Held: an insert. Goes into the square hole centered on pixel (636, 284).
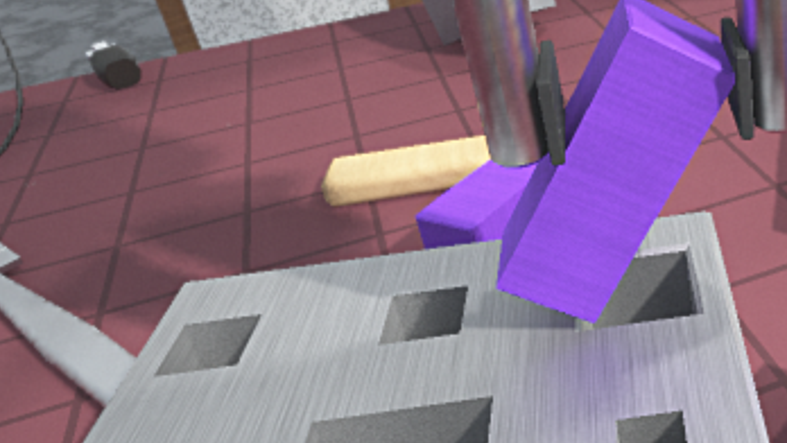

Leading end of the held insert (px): (546, 278)
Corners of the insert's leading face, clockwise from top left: (504, 236), (589, 268), (590, 322), (497, 289)
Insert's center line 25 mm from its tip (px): (607, 165)
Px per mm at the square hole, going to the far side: 3.2
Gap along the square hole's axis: 6 mm
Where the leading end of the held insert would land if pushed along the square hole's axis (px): (552, 306)

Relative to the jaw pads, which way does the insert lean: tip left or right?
Left

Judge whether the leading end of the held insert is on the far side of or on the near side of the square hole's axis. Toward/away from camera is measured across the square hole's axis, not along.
Near side

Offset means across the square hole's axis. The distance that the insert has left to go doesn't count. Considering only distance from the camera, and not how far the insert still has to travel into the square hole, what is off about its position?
It is too close to the camera

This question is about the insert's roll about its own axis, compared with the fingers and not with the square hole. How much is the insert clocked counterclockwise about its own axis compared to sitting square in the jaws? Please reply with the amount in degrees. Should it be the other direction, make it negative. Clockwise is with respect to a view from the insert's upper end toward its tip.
1

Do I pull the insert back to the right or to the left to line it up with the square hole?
right

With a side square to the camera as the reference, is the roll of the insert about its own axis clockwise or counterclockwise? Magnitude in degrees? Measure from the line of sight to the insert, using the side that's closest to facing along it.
14 deg counterclockwise

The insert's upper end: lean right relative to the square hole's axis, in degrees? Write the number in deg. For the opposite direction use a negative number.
34

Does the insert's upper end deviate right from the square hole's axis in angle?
Yes
